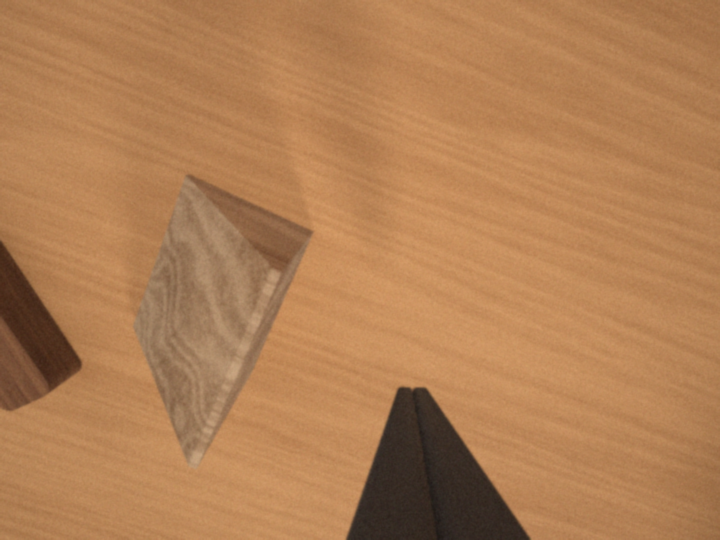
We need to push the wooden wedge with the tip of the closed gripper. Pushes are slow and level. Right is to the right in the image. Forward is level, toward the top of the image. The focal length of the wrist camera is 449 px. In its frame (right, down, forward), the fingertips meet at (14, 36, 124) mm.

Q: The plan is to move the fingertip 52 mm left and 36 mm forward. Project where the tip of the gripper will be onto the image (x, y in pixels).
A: (215, 272)

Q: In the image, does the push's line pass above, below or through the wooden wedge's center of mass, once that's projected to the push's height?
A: Above it

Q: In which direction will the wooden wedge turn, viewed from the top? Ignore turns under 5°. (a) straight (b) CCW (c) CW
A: b

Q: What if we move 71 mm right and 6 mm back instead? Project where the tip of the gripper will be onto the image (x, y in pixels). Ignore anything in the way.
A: (672, 426)

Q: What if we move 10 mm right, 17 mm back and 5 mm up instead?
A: (447, 467)

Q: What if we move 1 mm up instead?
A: (412, 403)

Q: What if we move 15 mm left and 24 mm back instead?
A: (355, 473)

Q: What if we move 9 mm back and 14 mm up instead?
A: (414, 463)

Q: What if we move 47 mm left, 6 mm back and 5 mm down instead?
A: (248, 407)
